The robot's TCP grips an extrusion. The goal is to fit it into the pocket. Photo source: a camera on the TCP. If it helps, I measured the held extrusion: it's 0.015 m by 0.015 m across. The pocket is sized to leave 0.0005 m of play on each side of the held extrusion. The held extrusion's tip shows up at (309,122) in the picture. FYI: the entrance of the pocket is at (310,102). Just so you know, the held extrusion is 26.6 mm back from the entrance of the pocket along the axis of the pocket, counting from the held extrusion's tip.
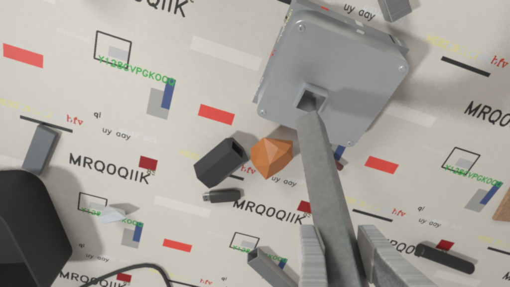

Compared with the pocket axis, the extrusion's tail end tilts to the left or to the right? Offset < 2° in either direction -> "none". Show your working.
Tip at (309,122)
50 mm back along its center line: (323,182)
If it were straight, that would be at (315,175)
The difference has a component of 7.4 px to the right
At about 1.91 px/mm, that's 7.4 / 1.91 = 3.9 mm
Its tail end leans asin(3.9 / 50) = 4° that way, so its tip points to the left
So: right
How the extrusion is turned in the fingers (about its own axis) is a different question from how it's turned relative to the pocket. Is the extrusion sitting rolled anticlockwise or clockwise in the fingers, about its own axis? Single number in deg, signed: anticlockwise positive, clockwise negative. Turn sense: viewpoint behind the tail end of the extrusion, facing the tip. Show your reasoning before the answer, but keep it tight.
Across its tip, its midline runs from (299,127) to (320,117)
Square in the fingers, that would run from (298,122) to (321,122)
So it's rolled about 31° anticlockwise
So: 31
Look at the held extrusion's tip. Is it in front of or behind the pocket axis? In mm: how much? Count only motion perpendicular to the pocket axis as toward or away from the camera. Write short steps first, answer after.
Tip at (309,122), pocket at (310,102)
Gap along the axis ≈ 26.6 mm
Pushed straight in, it lands at (307,101)
Its miss has a component of 1.6 px toward the viewer
Scale that way ≈ 1.21 px/mm
Offset = 1.6 / 1.21 = 1.3 mm
So: in front, 1.3 mm
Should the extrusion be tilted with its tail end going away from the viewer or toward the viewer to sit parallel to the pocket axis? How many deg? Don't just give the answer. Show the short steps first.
If it were straight, the extrusion would be seen about 34° from end-on
It's seen about 41° from end-on
Its tail end leans 41 - 34 = 7° away from the viewer, so its tip points toward the viewer
So: toward, 7°
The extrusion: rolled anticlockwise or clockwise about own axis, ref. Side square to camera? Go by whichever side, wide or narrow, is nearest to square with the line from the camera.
anticlockwise
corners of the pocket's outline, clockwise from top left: (305,89), (326,97), (315,115), (296,107)
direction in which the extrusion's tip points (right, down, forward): [-0.03, -0.69, 0.72]
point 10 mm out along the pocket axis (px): (311,110)
